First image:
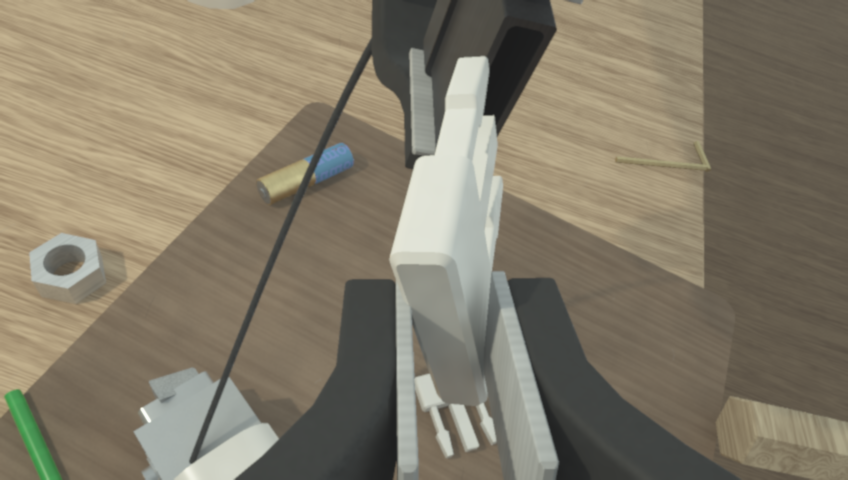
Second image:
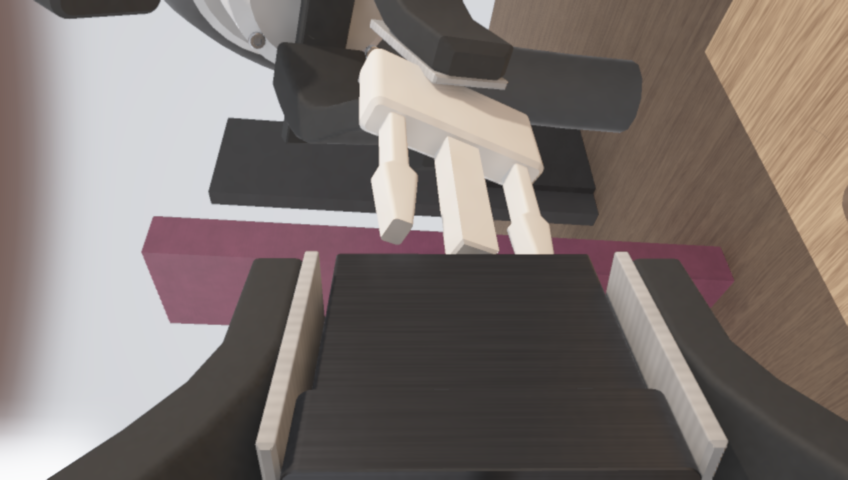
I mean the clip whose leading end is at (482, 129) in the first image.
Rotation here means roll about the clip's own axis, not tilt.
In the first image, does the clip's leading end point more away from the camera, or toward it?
Away

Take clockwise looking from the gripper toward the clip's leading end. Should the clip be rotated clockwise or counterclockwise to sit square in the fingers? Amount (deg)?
Clockwise, 12.7°
